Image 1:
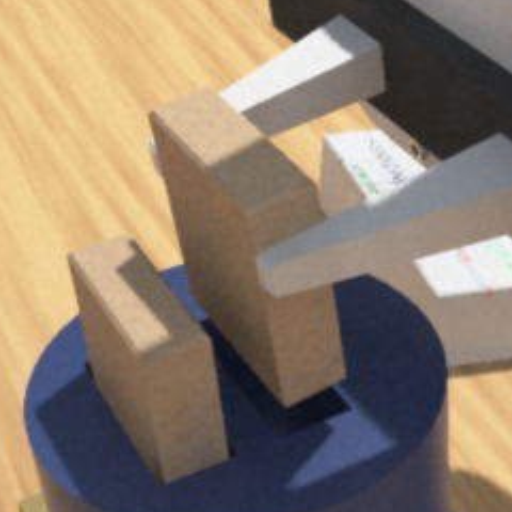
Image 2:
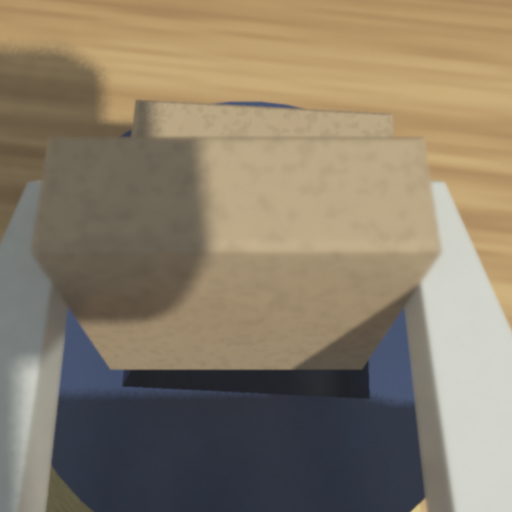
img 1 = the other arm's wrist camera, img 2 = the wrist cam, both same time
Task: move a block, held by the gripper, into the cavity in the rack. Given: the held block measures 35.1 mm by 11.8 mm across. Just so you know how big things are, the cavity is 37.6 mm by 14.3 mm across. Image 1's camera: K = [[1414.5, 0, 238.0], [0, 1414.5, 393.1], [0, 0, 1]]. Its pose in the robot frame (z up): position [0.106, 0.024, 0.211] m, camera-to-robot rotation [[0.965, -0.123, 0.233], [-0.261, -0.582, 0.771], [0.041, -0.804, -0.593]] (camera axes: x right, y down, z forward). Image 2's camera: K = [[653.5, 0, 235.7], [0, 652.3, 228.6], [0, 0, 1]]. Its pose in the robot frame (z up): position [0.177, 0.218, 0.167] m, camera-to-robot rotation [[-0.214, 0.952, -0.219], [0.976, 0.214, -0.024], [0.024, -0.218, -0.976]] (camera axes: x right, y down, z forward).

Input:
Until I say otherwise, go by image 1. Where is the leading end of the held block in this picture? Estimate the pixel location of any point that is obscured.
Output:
[266, 339]
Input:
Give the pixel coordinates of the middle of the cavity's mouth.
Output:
[268, 364]
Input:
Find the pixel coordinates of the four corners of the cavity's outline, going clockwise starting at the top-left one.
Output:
[190, 324], [259, 299], [352, 409], [278, 439]
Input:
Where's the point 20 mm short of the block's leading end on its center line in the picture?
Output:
[248, 250]
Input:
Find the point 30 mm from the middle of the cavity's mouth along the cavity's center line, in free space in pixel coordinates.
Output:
[251, 225]
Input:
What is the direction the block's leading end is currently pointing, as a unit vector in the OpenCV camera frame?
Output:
[0.16, 0.71, 0.69]
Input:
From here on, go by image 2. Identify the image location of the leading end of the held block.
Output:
[236, 330]
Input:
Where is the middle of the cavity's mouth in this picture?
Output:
[247, 345]
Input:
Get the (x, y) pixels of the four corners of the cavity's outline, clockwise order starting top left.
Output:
[131, 295], [366, 307], [369, 398], [121, 386]
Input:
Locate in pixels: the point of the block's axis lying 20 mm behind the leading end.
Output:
[236, 278]
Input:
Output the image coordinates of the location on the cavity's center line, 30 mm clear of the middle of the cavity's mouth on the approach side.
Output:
[260, 290]
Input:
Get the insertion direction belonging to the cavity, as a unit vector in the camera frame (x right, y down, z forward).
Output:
[-0.03, 0.38, 0.93]
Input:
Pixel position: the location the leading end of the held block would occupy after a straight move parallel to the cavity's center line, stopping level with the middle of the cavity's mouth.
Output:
[234, 341]
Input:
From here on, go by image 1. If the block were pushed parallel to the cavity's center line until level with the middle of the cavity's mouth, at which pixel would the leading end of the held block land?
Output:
[270, 372]
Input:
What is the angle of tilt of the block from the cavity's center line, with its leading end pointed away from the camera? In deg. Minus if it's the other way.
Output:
3
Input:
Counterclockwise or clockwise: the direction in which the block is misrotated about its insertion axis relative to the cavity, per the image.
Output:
counterclockwise
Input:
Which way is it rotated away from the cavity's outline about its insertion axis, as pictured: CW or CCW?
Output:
CCW
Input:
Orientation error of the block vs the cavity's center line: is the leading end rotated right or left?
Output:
right
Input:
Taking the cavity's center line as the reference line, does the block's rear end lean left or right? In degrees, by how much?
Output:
3° left
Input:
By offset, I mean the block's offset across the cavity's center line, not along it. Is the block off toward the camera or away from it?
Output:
toward
